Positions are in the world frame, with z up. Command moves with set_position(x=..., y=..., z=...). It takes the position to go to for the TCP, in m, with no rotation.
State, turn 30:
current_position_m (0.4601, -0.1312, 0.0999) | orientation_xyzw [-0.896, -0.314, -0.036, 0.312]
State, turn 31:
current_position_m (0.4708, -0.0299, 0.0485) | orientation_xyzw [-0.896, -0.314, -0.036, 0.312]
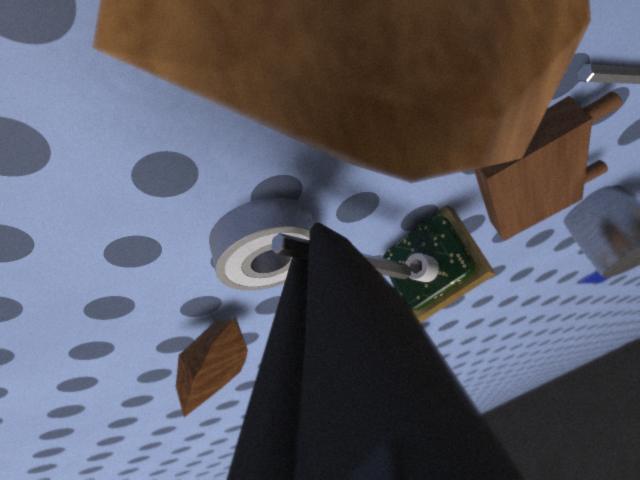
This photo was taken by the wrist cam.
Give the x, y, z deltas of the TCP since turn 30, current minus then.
(0.0107, 0.1013, -0.0514)
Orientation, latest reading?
[-0.896, -0.314, -0.036, 0.312]
